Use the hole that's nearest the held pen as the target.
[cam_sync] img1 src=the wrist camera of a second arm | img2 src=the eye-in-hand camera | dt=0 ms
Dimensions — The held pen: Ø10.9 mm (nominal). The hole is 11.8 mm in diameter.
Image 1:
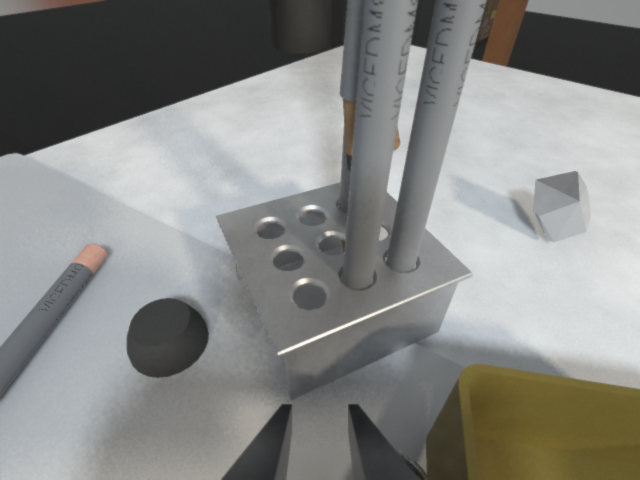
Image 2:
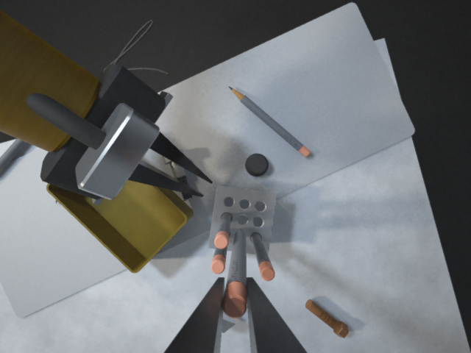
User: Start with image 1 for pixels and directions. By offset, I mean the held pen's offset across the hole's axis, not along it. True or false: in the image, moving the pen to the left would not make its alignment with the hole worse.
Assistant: True

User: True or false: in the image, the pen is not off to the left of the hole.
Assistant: True
